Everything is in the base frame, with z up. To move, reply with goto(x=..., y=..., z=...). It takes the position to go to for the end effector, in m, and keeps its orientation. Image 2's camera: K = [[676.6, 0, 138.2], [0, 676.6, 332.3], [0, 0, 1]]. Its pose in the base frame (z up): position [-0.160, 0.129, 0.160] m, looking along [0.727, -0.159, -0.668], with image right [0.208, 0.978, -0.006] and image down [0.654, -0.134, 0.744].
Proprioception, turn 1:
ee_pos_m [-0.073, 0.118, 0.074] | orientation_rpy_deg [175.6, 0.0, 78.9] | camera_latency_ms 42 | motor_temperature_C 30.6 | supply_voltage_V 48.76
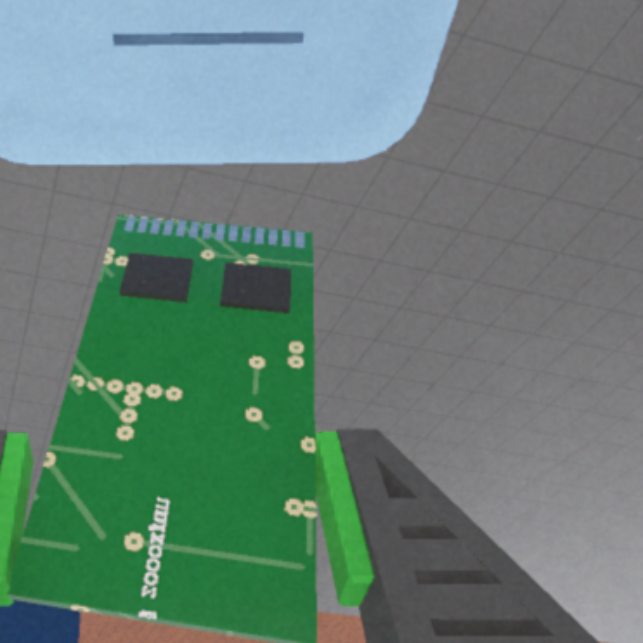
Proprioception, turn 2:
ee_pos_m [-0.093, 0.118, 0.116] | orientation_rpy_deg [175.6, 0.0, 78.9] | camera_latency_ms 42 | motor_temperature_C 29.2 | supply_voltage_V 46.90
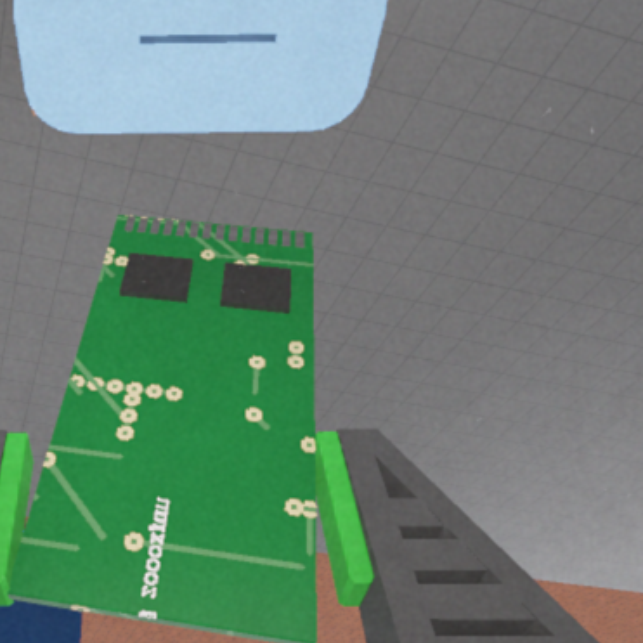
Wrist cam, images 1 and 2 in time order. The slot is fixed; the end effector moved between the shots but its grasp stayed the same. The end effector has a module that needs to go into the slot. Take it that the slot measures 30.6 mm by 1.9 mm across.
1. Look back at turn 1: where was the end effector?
[-0.073, 0.118, 0.074]
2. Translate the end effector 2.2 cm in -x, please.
goto(x=-0.115, y=0.118, z=0.116)
